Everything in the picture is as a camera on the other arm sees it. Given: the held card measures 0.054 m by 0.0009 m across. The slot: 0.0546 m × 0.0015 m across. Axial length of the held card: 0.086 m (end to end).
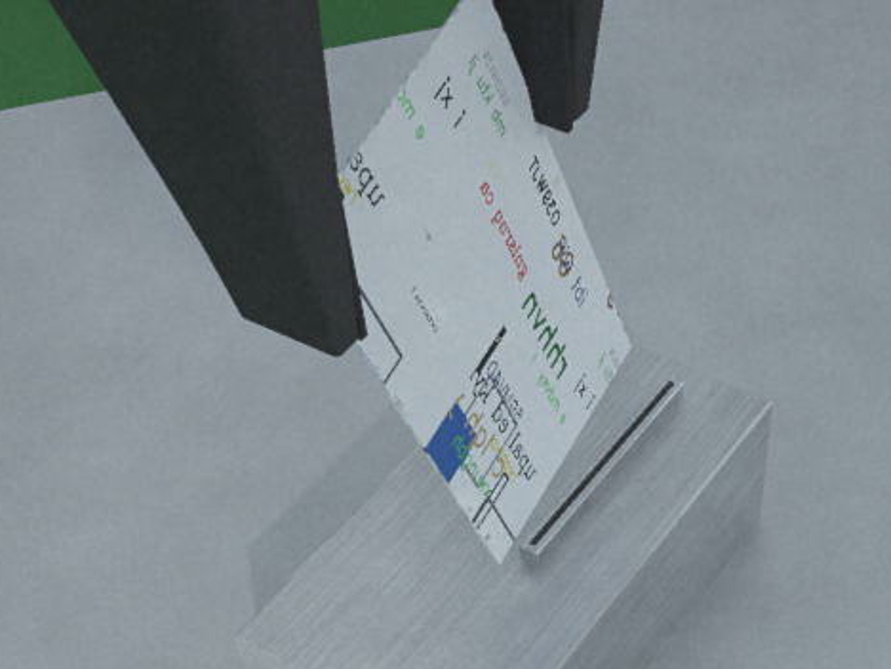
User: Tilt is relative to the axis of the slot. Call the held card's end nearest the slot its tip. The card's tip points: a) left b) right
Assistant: b
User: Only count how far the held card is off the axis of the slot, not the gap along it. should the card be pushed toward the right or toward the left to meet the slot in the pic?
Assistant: toward the right
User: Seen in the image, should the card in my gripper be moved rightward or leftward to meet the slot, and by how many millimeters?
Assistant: Rightward, 7.8 mm
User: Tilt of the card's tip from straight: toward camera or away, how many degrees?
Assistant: Away, 6.9°
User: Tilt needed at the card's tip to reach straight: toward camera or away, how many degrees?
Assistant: Toward, 6.9°
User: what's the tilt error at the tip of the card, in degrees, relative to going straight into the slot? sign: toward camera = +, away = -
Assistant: -6.9°
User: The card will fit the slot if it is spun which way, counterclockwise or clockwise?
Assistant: clockwise
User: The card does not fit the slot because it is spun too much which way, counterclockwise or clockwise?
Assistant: counterclockwise
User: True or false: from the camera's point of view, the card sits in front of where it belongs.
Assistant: True
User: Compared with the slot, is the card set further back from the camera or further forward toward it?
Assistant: Further forward
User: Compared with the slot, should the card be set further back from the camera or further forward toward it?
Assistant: Further back
